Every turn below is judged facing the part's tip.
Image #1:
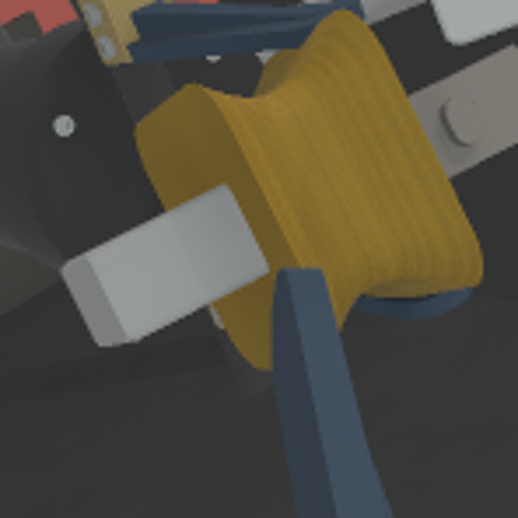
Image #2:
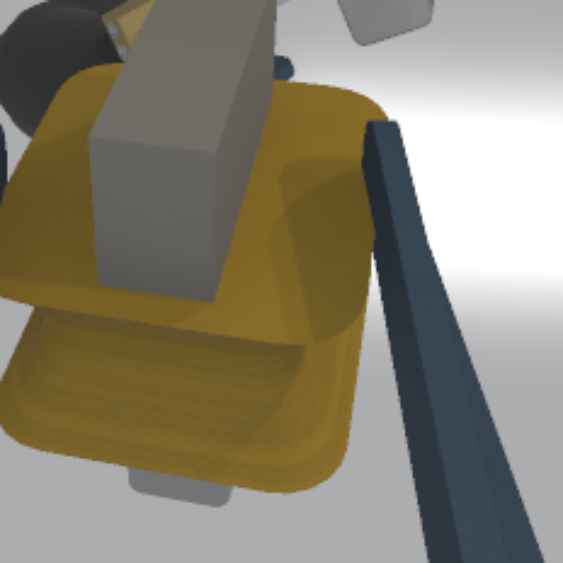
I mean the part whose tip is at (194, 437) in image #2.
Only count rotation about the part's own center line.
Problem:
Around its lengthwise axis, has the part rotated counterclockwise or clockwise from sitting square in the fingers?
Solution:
Counterclockwise
